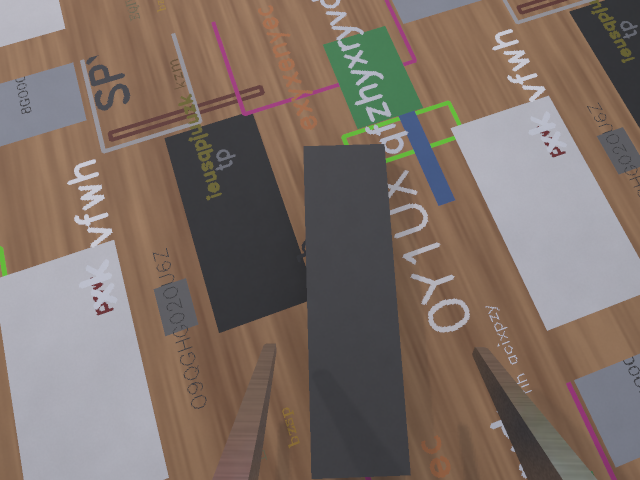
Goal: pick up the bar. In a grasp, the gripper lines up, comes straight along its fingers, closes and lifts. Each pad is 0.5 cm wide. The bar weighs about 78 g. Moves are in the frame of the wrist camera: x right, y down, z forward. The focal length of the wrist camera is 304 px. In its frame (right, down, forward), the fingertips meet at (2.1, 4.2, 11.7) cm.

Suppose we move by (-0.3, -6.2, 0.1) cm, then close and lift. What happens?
The fingers miss it, and close on air.

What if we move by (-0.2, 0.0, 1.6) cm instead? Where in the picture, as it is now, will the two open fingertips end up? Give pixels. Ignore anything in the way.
(275, 334) and (449, 337)

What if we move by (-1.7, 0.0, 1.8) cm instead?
(245, 332) and (415, 335)

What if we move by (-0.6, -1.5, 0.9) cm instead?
(264, 303) and (447, 306)

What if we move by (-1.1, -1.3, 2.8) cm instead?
(262, 299) and (421, 301)

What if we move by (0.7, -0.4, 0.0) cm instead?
(295, 338) and (492, 341)
